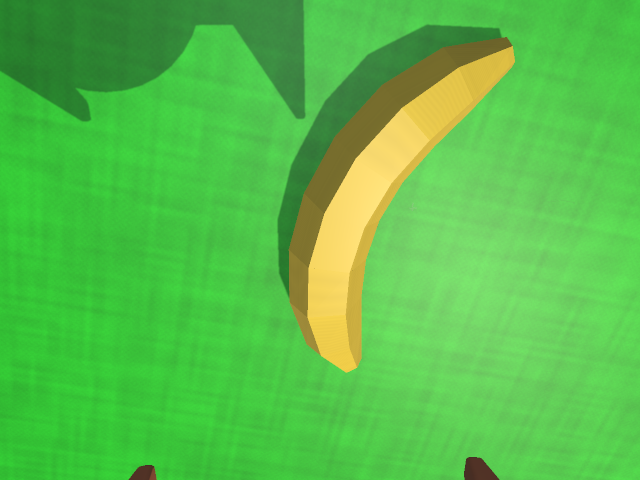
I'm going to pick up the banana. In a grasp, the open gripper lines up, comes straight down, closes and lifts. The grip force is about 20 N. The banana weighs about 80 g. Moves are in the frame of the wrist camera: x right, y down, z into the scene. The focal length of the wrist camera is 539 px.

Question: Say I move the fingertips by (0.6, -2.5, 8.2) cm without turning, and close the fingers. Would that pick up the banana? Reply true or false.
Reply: false

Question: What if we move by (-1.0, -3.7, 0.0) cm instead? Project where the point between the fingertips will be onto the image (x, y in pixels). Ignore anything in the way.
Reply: (270, 319)

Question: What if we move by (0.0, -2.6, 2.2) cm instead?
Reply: (312, 344)
